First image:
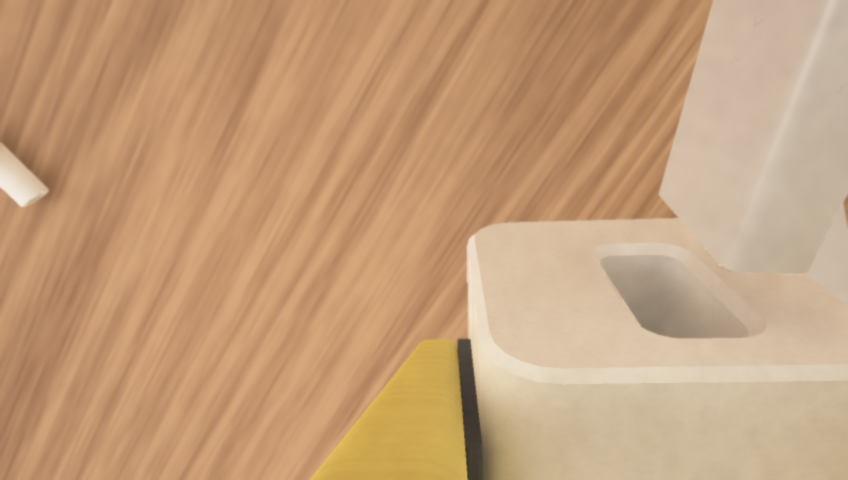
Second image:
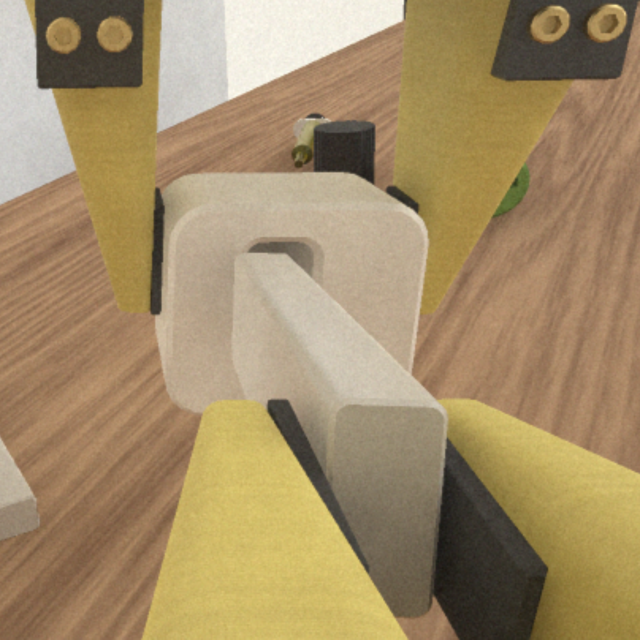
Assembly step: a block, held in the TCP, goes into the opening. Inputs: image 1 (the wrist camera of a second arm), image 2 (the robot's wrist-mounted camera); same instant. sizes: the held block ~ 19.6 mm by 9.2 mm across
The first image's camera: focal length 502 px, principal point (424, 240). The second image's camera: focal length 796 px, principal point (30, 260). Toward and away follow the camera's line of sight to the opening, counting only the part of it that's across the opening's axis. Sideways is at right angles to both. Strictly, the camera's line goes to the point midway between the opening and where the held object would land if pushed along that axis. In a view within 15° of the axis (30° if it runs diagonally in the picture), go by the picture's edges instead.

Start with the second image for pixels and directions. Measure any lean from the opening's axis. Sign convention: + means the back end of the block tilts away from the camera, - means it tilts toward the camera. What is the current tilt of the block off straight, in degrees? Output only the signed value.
-8

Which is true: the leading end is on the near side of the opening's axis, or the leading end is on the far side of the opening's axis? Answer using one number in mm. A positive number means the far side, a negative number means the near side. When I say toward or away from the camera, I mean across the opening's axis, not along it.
-4.1

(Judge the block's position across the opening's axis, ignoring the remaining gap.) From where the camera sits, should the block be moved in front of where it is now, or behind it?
behind

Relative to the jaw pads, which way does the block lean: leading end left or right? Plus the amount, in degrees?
Right, 5 degrees
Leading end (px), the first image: (723, 229)
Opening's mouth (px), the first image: (665, 282)
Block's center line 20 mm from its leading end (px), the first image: (787, 55)
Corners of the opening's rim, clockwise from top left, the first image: (595, 247), (675, 246), (762, 330), (653, 331)
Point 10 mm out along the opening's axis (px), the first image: (678, 210)
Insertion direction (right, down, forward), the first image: [0.04, 0.91, 0.40]
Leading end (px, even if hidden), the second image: (260, 309)
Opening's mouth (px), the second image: (278, 303)
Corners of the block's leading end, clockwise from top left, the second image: (237, 255), (288, 255), (283, 363), (233, 362)
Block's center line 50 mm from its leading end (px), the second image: (327, 420)
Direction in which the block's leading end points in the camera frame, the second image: [0.14, -0.18, 0.97]
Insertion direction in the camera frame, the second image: [0.08, -0.30, 0.95]
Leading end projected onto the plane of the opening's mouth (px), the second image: (252, 293)
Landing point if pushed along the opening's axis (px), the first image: (710, 288)

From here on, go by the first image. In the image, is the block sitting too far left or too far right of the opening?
Right

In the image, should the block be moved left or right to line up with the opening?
Left
